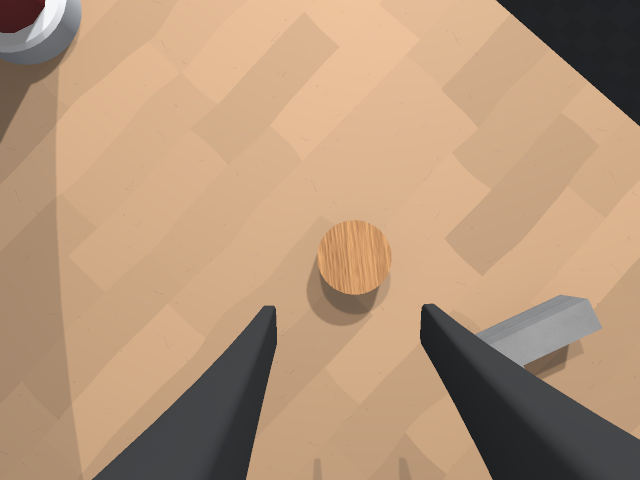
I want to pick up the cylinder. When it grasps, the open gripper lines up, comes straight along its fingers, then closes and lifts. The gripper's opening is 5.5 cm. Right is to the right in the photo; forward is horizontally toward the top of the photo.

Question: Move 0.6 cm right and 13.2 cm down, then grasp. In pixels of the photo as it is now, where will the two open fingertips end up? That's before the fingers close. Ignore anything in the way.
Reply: [307, 291] and [378, 290]

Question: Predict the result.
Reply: A finger hits the cylinder on the way in.

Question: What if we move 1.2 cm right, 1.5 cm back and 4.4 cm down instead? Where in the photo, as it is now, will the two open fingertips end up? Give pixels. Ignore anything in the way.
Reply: [311, 336] and [419, 335]

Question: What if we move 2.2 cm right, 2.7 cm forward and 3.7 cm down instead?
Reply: [330, 254] and [441, 252]

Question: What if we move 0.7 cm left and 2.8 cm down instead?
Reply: [269, 312] and [387, 311]
